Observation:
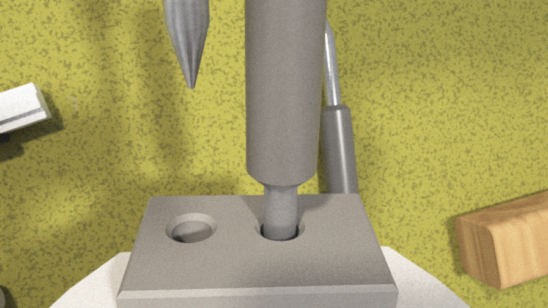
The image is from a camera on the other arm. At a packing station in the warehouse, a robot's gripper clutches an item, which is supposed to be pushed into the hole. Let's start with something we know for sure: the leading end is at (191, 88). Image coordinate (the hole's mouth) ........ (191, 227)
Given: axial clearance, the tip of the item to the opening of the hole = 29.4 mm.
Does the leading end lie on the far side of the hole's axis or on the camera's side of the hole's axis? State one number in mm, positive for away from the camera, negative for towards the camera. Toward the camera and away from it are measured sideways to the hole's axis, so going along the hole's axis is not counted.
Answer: -9.0
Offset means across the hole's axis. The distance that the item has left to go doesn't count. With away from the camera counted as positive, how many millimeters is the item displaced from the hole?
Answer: -9.0 mm
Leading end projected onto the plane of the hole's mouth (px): (202, 257)
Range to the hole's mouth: 8.9 cm
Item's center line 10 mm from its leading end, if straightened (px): (186, 13)
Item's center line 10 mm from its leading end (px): (186, 13)
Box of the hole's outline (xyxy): [170, 215, 211, 239]
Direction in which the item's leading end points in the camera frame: [-0.01, 0.91, 0.41]
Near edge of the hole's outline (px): (192, 239)
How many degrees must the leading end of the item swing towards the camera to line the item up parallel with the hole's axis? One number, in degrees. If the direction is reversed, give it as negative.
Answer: -2.3
